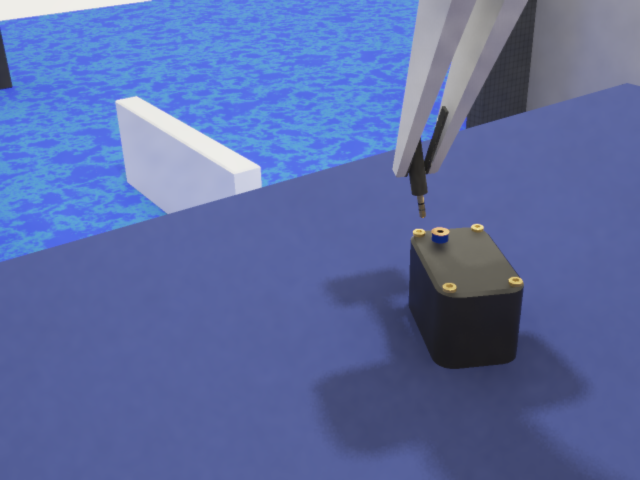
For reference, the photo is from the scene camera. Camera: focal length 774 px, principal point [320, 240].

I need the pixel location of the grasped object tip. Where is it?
[423, 216]
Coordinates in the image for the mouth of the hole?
[440, 231]
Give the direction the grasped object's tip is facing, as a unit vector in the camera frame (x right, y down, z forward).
[0.18, 0.89, 0.42]
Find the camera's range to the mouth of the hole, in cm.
41.5 cm
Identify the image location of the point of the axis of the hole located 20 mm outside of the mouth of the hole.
[442, 196]
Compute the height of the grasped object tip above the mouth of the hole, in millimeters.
7
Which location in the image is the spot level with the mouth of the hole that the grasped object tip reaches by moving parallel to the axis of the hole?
[422, 229]
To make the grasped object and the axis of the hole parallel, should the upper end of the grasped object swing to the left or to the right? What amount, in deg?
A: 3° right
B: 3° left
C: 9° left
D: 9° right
D
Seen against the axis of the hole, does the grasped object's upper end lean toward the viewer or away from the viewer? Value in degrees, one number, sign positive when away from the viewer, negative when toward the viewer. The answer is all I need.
1
